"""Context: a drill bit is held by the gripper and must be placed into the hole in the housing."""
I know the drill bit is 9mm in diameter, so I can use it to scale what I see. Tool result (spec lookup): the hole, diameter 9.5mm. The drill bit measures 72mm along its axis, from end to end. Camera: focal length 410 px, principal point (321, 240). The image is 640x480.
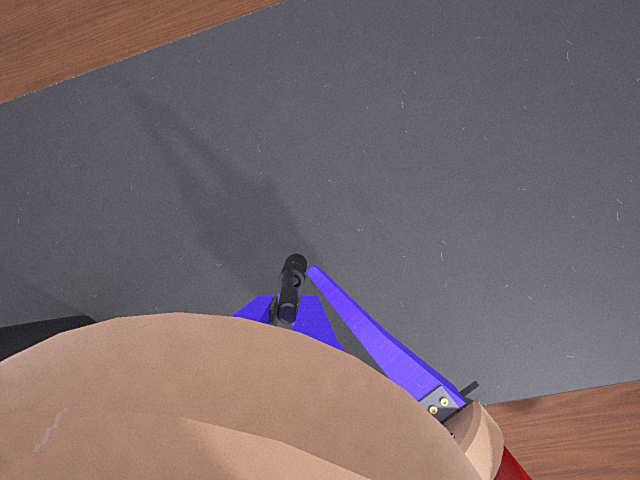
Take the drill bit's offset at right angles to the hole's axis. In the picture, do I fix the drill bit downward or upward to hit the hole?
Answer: Fix it downward in the picture.
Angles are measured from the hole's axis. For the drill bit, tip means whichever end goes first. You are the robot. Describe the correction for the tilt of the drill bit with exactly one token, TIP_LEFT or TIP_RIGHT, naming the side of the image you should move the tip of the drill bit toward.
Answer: TIP_RIGHT
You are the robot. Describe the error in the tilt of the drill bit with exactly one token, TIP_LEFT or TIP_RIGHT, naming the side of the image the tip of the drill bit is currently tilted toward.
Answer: TIP_LEFT
